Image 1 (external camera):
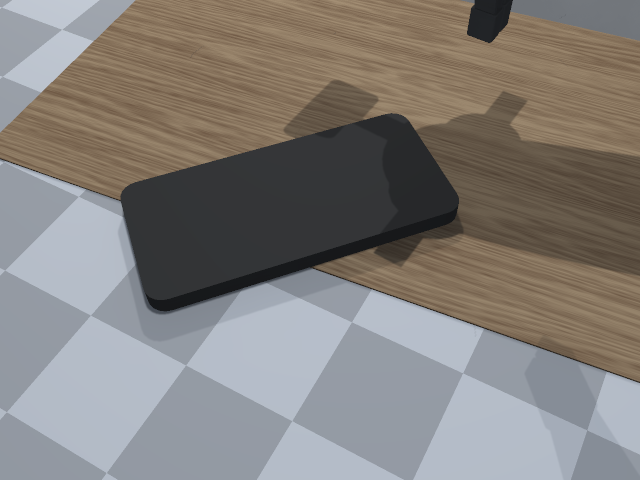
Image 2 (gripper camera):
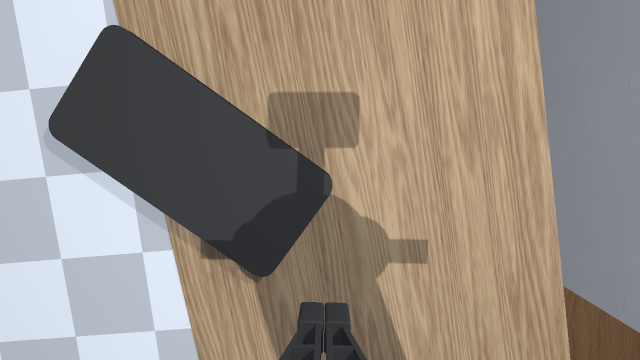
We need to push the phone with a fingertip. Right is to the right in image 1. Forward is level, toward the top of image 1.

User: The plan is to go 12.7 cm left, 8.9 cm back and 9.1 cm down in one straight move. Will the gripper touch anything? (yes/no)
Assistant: yes
